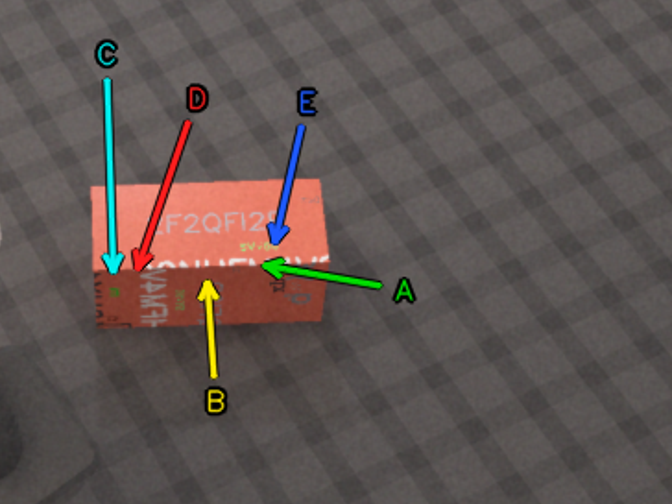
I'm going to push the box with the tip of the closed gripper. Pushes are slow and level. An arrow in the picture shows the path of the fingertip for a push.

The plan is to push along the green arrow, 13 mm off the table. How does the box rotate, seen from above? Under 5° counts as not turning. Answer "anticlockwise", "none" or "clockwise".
none

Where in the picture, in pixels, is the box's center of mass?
(207, 254)

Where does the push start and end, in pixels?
From (379, 285) to (265, 265)
